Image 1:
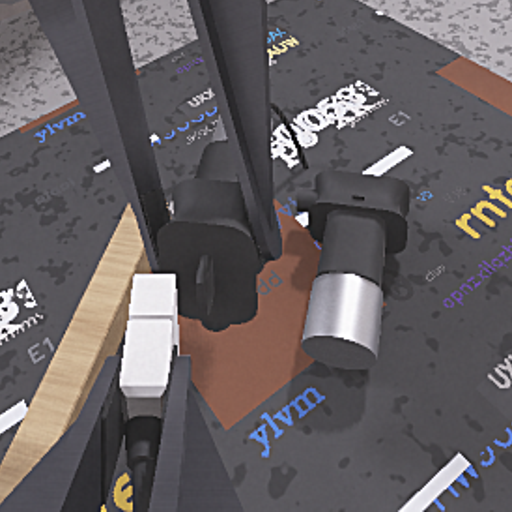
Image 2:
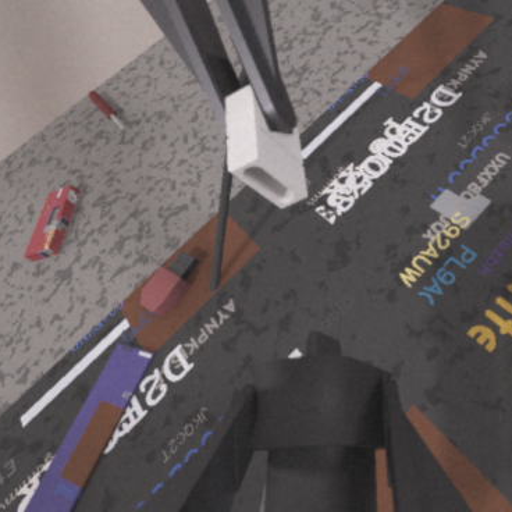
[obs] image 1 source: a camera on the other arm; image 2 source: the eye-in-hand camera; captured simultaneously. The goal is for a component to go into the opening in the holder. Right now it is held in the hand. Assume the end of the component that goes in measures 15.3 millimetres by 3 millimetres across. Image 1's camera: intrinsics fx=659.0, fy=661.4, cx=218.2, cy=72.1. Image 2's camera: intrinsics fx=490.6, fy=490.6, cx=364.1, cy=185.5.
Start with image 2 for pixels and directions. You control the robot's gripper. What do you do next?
Tilt the component's rear end 9° right and 6° toward the camera, pivoting on its tip. Twist it 3° counterclockwise, as seen from its rear end. Shift the component 8.6 mm left and 30.7 mm toward the camera. Then guide it straight in.
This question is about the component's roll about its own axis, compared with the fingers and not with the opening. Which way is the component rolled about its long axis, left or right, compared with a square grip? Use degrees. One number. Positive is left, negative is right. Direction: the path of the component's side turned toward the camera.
23
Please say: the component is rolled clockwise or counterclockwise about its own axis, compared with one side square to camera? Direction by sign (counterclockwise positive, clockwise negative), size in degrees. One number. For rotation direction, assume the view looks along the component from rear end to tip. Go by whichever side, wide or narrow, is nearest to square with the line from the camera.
28
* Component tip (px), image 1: (201, 300)
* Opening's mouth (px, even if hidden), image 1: (157, 308)
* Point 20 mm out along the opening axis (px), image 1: (164, 233)
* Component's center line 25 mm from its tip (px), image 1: (219, 230)
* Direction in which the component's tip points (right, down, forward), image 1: [-0.18, 0.52, -0.84]
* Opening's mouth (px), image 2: (270, 185)
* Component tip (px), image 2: (325, 336)
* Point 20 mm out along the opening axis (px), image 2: (277, 262)
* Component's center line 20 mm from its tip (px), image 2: (323, 424)
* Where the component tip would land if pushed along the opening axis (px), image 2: (312, 245)
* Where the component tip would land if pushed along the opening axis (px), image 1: (199, 399)
